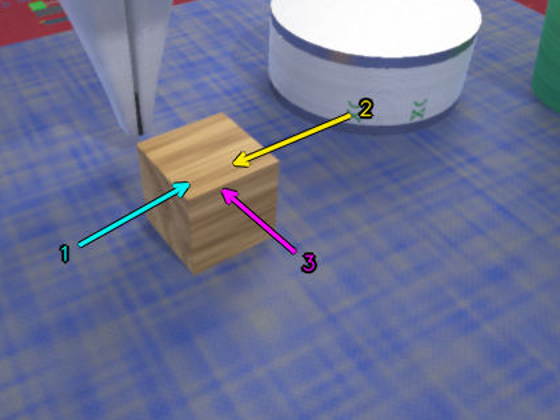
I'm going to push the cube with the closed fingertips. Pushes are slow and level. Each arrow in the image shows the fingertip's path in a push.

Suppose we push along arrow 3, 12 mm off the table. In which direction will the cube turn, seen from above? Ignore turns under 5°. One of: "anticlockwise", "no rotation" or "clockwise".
anticlockwise
